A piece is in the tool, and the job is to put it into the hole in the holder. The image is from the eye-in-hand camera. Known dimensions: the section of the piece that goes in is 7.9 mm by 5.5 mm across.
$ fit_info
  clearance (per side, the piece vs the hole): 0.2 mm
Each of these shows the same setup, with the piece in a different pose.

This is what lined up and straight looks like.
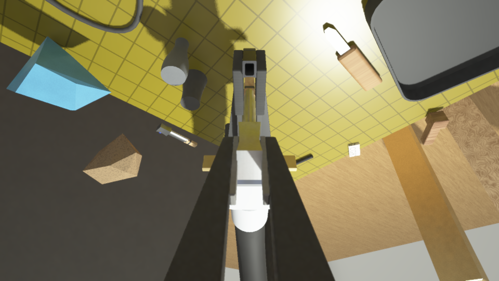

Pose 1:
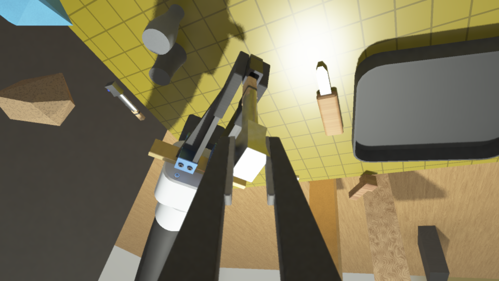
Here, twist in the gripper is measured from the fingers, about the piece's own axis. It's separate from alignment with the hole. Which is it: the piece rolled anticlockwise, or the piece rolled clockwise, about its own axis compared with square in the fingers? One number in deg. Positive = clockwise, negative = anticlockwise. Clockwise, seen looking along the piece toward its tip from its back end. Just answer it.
+27
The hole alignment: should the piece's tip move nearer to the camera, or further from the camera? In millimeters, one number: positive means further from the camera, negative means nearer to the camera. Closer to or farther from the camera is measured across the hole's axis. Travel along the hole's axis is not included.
-0.5
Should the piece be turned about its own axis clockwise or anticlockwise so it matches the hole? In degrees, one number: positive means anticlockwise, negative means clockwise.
+2
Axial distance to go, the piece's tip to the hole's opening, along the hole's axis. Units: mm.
4.5 mm

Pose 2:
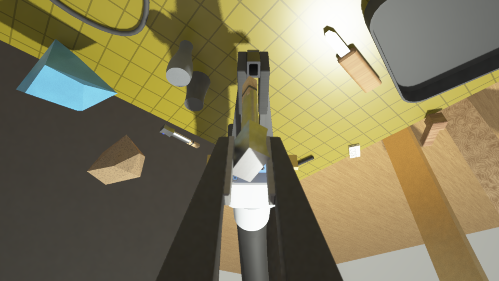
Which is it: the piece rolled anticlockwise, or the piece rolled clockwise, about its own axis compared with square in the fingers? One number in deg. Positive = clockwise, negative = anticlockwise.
+31
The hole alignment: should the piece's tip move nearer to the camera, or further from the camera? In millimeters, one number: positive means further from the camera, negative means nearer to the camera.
+2.6
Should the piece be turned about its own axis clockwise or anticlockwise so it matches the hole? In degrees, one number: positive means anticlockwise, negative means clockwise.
+31
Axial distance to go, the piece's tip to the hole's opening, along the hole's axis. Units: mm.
27.1 mm

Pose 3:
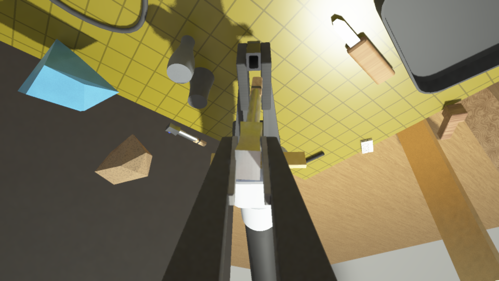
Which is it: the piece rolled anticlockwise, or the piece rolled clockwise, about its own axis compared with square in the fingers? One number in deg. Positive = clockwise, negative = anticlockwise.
0
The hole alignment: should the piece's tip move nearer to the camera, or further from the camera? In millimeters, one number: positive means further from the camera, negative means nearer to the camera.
-5.5
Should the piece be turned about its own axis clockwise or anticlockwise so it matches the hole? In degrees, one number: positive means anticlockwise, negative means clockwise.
+2
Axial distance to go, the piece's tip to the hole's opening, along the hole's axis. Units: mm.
18.1 mm

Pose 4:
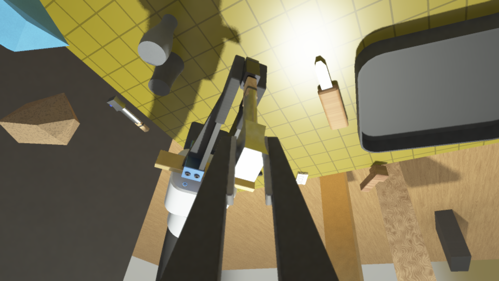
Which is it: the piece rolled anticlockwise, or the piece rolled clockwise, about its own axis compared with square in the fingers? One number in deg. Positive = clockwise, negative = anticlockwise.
+20
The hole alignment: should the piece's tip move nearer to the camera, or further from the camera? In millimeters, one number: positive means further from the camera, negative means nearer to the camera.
+0.1
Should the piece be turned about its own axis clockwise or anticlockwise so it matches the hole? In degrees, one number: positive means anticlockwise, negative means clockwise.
0
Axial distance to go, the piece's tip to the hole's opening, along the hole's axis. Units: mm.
1.9 mm

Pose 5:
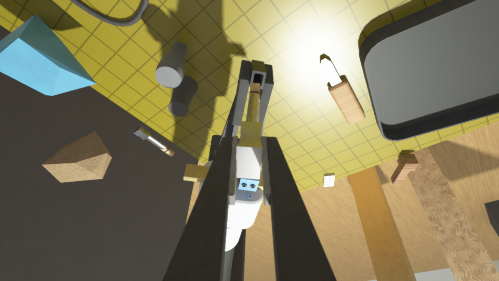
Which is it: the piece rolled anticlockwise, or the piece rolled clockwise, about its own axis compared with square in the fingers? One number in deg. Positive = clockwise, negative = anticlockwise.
+3
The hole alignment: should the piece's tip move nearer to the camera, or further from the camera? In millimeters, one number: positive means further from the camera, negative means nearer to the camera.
0.0
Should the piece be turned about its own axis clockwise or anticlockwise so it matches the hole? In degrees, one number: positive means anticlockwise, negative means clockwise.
-7
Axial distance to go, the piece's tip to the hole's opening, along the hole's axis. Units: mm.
15.1 mm
